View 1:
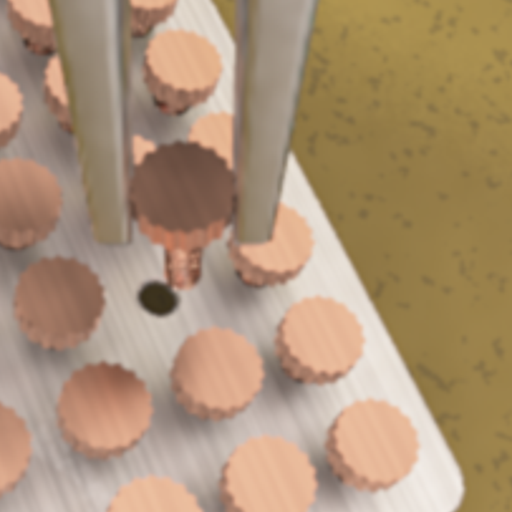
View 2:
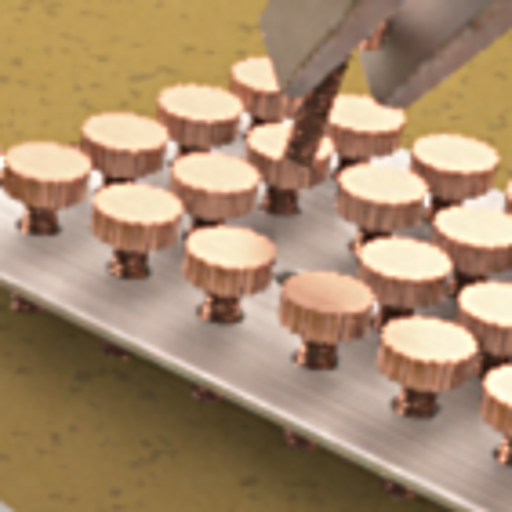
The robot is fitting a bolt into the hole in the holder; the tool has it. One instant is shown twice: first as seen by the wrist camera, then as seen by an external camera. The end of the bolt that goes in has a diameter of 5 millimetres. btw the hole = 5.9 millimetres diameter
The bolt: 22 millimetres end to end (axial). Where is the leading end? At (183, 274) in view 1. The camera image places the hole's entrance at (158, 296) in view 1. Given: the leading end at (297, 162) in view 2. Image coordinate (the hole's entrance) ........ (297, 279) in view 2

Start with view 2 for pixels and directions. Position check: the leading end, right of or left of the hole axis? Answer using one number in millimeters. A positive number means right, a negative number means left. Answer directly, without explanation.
-3
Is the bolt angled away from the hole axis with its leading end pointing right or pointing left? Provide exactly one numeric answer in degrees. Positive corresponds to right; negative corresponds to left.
-9
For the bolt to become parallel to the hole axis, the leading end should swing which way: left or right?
Right
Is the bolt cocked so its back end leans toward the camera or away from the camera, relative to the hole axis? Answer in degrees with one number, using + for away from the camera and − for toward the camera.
9
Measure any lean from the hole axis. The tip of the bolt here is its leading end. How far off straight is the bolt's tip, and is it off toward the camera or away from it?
9°, toward the camera
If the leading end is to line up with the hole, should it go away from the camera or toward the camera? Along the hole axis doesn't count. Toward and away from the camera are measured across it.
Toward
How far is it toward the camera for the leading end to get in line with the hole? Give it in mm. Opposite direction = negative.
4
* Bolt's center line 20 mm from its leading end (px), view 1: (183, 195)
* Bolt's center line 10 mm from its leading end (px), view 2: (320, 91)
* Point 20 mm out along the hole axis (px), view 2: (321, 144)
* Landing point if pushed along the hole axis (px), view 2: (279, 265)
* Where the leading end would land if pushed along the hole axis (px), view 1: (160, 325)
